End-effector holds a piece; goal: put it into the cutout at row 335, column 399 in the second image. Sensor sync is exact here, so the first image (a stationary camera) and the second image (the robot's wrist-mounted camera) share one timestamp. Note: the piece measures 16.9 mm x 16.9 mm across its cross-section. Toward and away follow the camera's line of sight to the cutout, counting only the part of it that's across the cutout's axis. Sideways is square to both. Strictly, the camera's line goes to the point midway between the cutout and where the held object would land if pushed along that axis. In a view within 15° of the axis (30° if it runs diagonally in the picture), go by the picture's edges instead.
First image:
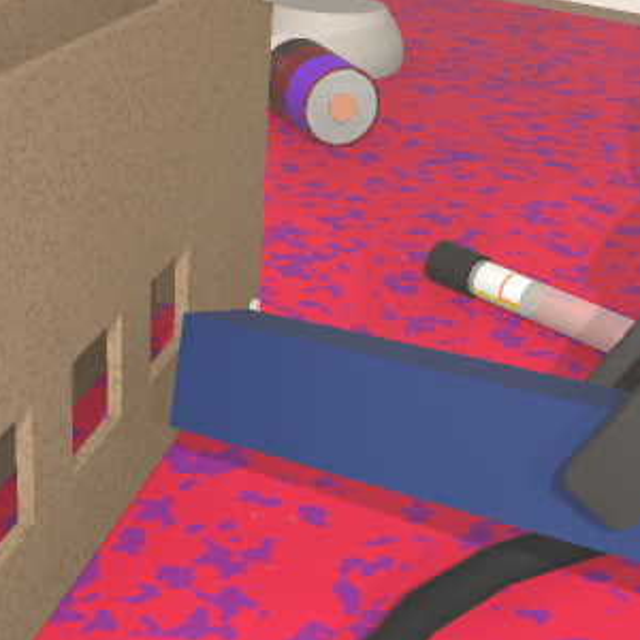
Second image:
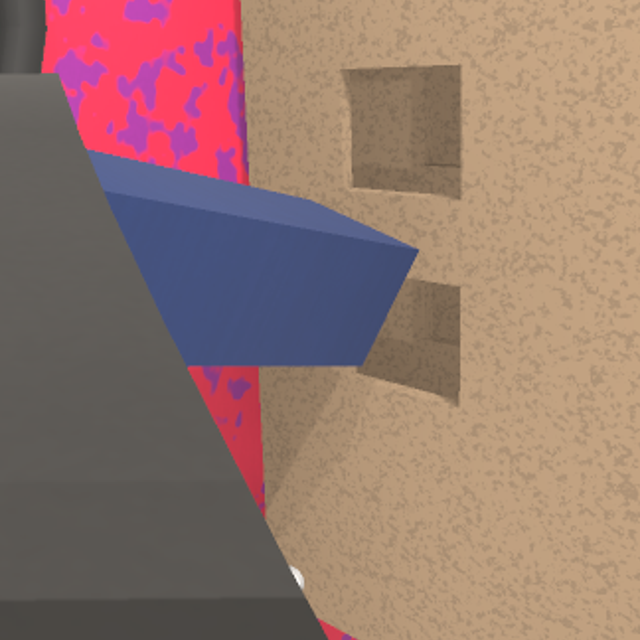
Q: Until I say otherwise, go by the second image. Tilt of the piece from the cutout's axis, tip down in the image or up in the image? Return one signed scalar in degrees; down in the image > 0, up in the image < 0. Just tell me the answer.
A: 13

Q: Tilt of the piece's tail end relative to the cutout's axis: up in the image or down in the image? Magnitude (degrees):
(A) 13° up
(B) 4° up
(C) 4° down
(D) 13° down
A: A

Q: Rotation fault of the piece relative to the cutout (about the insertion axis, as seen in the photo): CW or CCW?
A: CW

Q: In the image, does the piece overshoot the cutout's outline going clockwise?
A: Yes.

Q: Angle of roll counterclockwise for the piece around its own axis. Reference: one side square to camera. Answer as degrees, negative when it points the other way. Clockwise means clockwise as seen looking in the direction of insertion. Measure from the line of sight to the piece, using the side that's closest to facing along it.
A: -20

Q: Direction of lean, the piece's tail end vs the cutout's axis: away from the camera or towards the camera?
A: Towards

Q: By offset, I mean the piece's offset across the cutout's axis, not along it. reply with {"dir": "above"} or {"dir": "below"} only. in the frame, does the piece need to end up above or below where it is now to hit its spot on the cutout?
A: {"dir": "below"}

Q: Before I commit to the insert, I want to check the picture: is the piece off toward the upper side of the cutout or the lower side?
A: It's off toward the upper side in the picture.
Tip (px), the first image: (210, 365)
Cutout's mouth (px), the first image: (169, 311)
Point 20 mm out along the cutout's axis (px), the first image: (289, 331)
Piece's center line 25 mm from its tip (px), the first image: (351, 400)
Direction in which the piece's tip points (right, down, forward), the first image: [-0.84, -0.15, 0.53]
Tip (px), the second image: (335, 280)
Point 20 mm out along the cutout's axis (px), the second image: (311, 377)
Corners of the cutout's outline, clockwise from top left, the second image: (344, 267), (460, 286), (459, 408), (347, 377)
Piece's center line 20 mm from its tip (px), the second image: (252, 270)
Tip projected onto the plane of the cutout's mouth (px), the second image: (380, 263)
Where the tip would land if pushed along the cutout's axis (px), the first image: (146, 354)

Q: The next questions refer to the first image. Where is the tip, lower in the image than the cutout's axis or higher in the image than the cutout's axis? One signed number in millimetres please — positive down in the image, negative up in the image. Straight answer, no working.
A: 7.2

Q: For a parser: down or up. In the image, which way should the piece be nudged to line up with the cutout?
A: up
